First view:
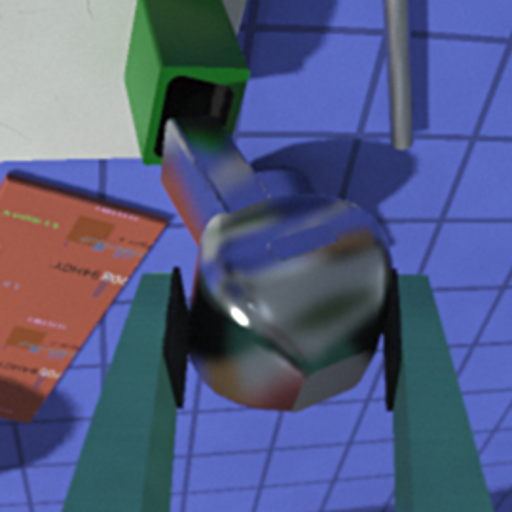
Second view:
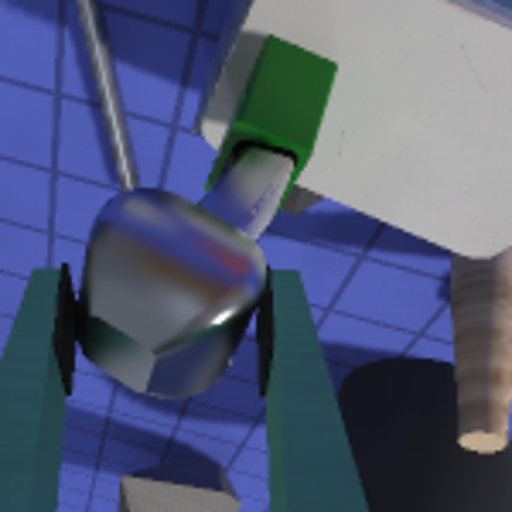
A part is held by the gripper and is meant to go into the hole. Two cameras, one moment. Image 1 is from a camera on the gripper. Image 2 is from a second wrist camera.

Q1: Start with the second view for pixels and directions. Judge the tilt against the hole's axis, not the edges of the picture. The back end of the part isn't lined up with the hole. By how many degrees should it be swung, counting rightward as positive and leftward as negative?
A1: +14.7°

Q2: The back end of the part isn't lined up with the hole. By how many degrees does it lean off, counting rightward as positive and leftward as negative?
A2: -14.7°

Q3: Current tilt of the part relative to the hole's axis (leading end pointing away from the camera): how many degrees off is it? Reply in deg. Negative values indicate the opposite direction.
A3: 5.9

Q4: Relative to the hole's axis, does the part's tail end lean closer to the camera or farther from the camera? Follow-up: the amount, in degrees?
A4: closer, 5.9°

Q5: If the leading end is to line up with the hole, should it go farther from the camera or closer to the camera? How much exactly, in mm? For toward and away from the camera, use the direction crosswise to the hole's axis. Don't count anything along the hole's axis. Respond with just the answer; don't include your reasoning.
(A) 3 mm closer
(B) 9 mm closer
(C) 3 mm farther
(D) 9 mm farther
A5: C

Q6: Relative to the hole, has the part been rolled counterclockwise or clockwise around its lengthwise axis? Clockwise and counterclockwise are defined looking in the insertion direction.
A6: counterclockwise

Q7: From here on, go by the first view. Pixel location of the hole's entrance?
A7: (194, 118)

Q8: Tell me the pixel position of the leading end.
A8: (188, 144)

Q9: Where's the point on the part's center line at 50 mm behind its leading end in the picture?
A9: (322, 362)

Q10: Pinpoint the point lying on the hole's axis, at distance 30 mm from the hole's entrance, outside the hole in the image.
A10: (229, 236)

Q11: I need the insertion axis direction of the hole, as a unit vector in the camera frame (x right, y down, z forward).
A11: [-0.26, -0.81, 0.53]

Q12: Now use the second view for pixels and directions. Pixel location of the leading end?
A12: (261, 179)

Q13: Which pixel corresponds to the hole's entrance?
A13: (255, 172)

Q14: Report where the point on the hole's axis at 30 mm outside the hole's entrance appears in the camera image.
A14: (216, 285)

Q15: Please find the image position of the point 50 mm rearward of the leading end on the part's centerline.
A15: (129, 340)

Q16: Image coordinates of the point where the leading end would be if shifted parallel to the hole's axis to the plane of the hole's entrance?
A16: (266, 166)

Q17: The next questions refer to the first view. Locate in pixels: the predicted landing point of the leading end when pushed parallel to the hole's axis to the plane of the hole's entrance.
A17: (184, 131)
